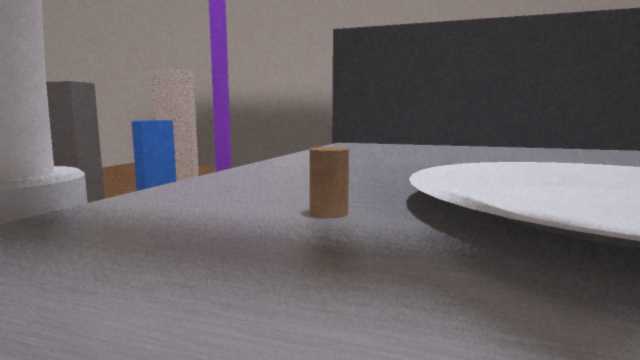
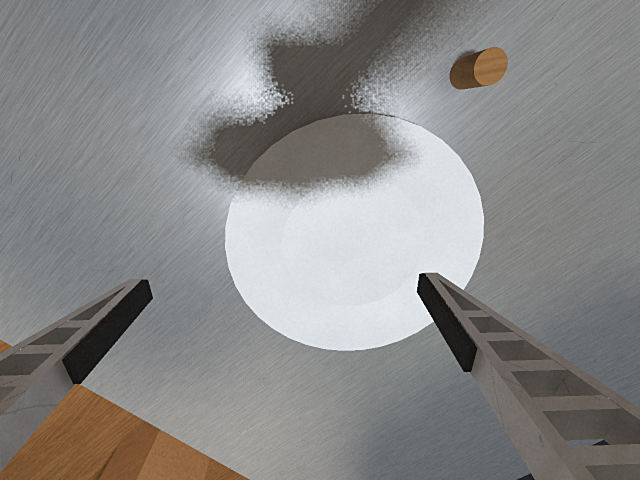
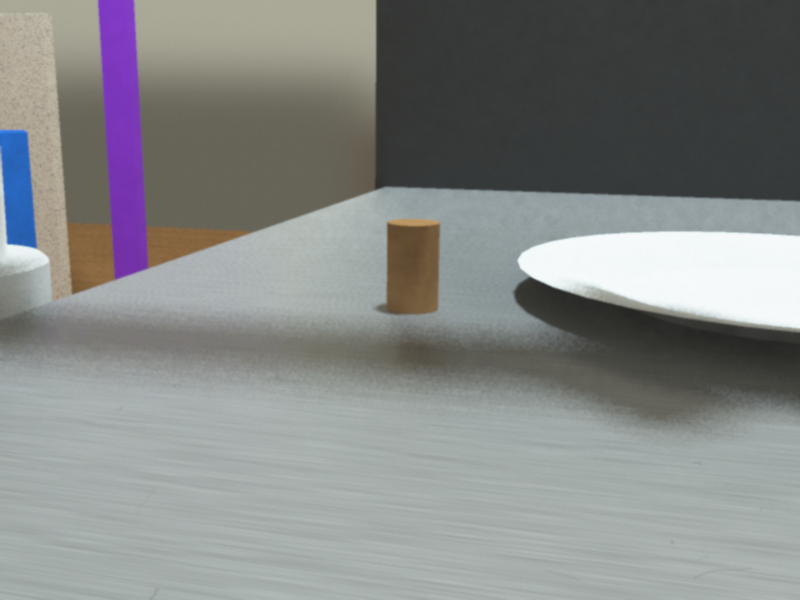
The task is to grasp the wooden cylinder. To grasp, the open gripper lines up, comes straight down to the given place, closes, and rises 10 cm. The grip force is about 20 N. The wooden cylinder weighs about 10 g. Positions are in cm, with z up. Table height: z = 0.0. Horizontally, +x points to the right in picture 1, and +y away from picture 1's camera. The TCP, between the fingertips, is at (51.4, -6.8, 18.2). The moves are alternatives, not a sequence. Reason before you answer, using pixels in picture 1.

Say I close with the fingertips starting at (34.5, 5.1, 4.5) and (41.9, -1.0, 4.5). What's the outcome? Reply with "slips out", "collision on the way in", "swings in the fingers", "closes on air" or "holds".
Open fingertips: (289, 135) and (414, 142)
Their height above the table: 4.5 cm
Way in: clear.
Between the pads: nothing. They close 0.5 cm short of it.
Answer: closes on air

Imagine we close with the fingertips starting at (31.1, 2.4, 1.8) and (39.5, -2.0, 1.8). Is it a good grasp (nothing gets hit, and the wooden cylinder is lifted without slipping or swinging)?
Open fingertips: (232, 180) and (372, 194)
Their height above the table: 1.8 cm
Way in: clear.
The fingers overlap it by 2.2 cm from their tips.
They only catch its edge, so the first finger pushes it aside.
Answer: No

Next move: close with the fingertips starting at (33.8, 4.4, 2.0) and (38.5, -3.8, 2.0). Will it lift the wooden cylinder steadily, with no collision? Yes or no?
Open fingertips: (277, 172) and (356, 198)
Their height above the table: 2.0 cm
Way in: clear.
The fingers overlap it by 2.0 cm from their tips.
They meet a corner or a slope.
That's too steep for friction to hold.
Answer: No

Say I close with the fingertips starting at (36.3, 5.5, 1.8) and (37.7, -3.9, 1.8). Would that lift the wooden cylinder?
Open fingertips: (314, 172) and (342, 201)
Their height above the table: 1.8 cm
Way in: clear.
The fingers overlap it by 2.1 cm from their tips.
Width at the pads: 2.3 cm
Once gripped, the pads press on it head-on.
Weight: about 10 g
Center of mass: (329, 181), 0.2 cm horizontally from the middle of where it's gripped
The pads can hold that.
Answer: Yes

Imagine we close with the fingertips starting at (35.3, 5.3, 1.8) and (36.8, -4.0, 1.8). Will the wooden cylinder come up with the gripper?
Open fingertips: (300, 172) and (322, 202)
Their height above the table: 1.8 cm
Way in: clear.
The fingers overlap it by 2.1 cm from their tips.
They meet a corner or a slope.
That's too steep for friction to hold.
Answer: No.

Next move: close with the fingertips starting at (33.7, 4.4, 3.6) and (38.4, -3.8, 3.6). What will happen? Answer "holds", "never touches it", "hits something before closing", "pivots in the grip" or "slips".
Open fingertips: (277, 149) and (356, 165)
Their height above the table: 3.6 cm
Way in: clear.
The fingers overlap it by 0.4 cm from their tips.
They meet a corner or a slope.
That's too steep for friction to hold.
Answer: slips
